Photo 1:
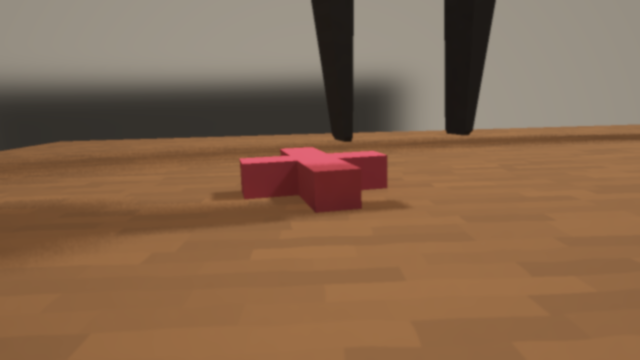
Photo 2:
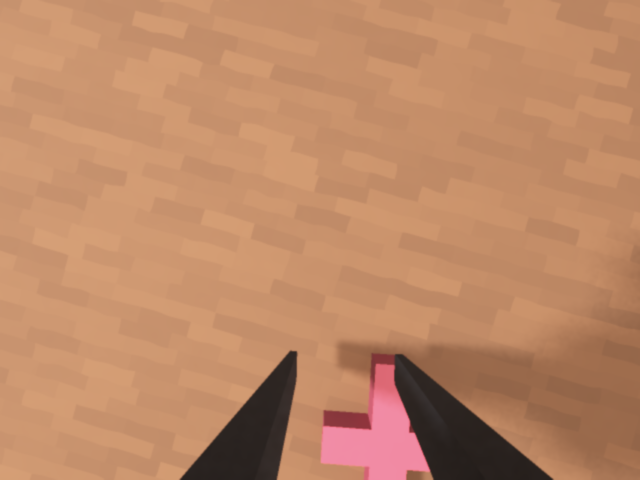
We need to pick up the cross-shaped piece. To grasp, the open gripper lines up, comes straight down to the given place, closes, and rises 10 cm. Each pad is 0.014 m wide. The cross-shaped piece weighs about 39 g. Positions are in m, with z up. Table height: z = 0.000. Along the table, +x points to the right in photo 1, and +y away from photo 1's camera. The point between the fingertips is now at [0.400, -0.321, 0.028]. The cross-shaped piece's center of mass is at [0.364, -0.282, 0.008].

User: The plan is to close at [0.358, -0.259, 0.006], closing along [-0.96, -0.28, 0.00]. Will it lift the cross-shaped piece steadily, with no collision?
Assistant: Yes.
